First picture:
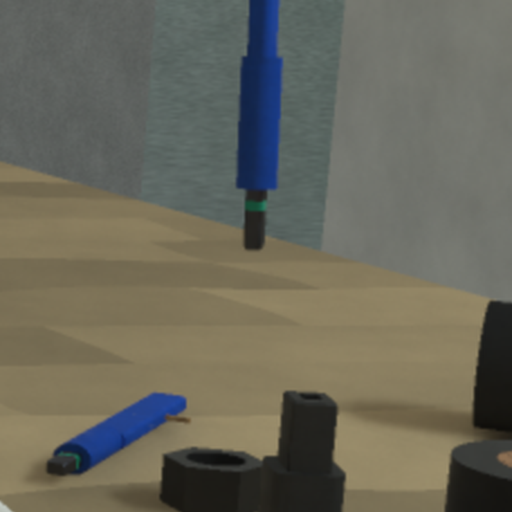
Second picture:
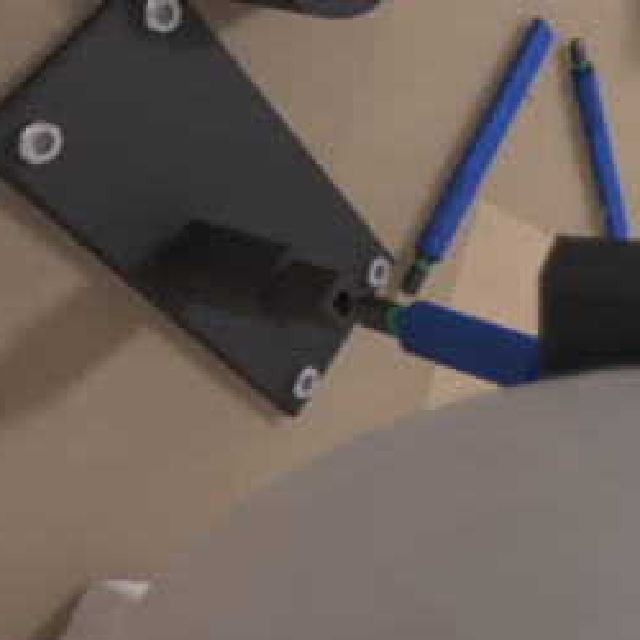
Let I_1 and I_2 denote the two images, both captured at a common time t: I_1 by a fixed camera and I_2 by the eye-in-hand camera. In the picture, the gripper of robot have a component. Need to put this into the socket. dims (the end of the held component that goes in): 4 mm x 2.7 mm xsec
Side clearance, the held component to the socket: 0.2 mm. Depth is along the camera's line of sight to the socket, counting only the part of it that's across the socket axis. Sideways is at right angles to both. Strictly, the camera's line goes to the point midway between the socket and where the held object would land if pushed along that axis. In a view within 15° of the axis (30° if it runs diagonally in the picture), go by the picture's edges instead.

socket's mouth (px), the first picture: [310, 396]
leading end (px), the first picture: [253, 249]
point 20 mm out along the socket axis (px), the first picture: [324, 256]
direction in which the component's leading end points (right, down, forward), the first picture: [-0.04, 0.98, 0.19]
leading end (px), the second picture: [360, 307]
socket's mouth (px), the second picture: [343, 303]
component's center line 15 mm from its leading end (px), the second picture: [453, 339]
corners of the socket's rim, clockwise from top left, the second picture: [342, 287], [355, 302], [344, 319], [331, 304]
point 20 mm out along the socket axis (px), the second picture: [453, 335]
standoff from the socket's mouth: 18 mm
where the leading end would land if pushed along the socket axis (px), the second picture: [253, 276]
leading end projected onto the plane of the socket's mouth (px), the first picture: [243, 369]
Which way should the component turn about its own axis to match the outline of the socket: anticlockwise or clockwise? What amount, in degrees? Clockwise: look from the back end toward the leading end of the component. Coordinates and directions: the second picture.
Unclear from this view: somewhere between 1 deg anticlockwise and 34 deg anticlockwise. I'd look again from closer, or from another side.
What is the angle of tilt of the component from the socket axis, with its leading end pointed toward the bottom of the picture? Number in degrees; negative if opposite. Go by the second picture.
-2
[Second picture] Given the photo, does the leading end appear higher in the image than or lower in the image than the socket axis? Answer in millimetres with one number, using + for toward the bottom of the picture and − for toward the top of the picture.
0
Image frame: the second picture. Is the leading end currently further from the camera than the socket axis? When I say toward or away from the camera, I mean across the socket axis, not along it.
no
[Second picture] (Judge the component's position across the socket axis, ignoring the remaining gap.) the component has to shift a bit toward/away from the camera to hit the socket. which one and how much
away, 20 mm
